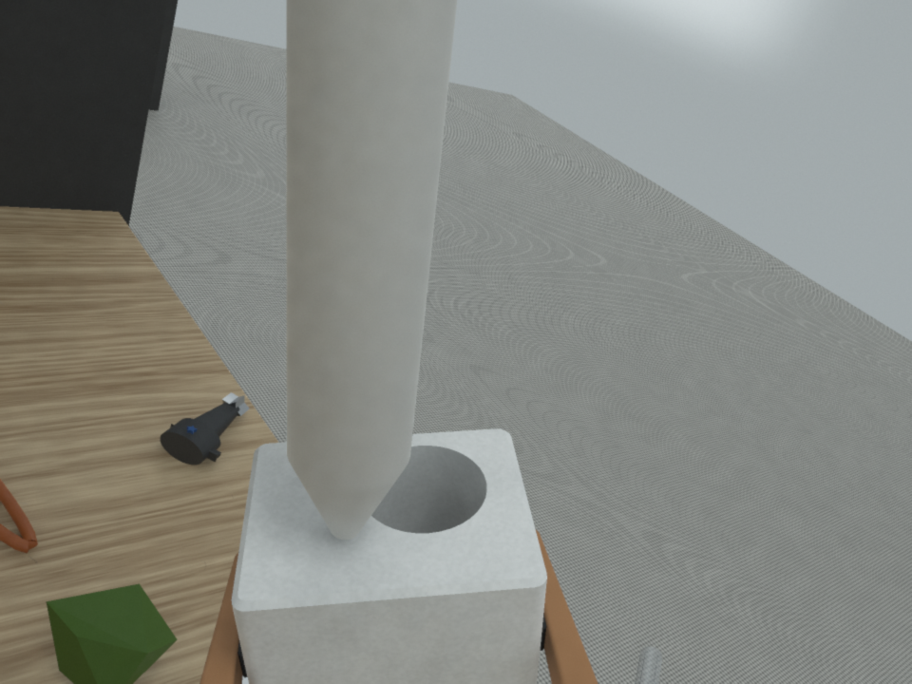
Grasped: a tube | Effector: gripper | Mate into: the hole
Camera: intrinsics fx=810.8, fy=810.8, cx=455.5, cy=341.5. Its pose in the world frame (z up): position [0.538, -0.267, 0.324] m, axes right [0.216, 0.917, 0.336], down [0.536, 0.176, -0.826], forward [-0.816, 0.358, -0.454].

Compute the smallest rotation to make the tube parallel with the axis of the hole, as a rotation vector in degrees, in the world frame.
[6, 0, 0]
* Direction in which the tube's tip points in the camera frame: [-0.11, 0.85, 0.52]
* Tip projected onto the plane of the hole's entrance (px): [345, 531]
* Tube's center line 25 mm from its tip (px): [352, 388]

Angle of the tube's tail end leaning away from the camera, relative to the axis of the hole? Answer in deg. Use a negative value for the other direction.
1

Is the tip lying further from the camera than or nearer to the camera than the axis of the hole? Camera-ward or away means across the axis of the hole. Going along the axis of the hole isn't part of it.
Nearer

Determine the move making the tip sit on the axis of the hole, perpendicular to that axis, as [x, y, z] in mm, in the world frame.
[-6.8, 12.2, 4.3]
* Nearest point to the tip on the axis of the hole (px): [423, 484]

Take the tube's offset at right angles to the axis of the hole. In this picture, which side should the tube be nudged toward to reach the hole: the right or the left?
It should be nudged toward the right.

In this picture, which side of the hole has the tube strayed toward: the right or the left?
It has strayed toward the left.

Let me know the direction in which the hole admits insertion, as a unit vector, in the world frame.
[0.01, 0.34, -0.94]
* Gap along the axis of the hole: 0 mm
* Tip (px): [345, 529]
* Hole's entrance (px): [423, 486]
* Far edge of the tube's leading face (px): [345, 518]
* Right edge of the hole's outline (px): [486, 481]
